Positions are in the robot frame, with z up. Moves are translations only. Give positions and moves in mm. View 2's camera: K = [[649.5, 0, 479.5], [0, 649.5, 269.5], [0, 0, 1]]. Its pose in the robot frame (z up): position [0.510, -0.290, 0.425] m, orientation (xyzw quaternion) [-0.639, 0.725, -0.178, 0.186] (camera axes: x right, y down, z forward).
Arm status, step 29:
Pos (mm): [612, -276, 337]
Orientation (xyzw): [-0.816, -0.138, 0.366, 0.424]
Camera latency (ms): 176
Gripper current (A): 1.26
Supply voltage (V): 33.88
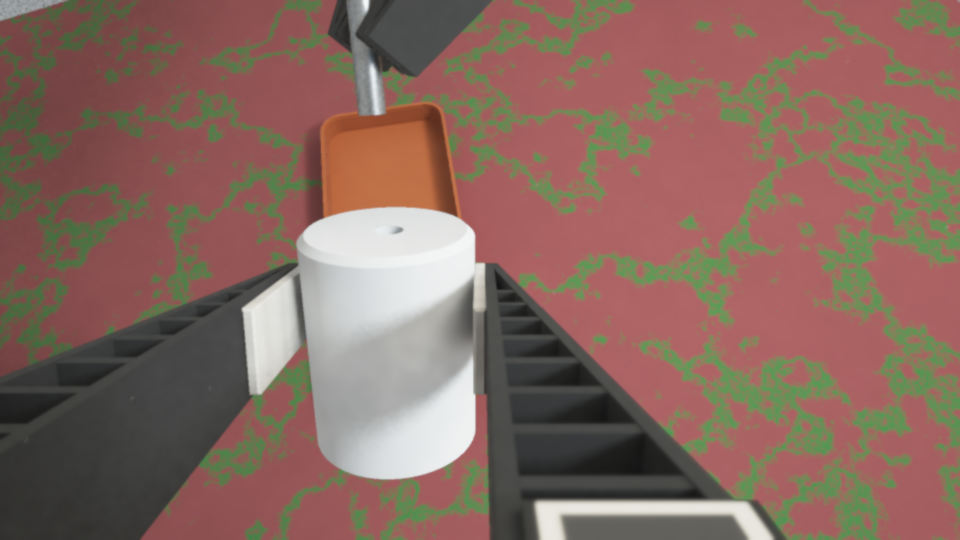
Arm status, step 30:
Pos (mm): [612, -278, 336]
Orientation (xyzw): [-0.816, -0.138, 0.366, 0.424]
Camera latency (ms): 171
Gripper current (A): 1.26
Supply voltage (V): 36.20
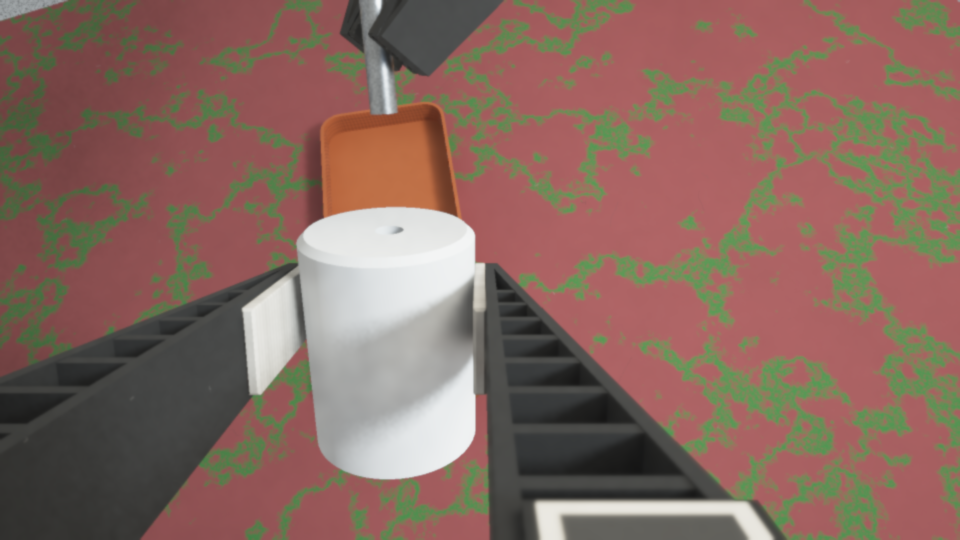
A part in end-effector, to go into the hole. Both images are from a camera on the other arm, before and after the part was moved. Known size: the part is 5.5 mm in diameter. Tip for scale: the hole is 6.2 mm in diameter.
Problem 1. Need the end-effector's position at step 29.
[612, -276, 337]

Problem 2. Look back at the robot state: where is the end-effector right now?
[612, -278, 336]
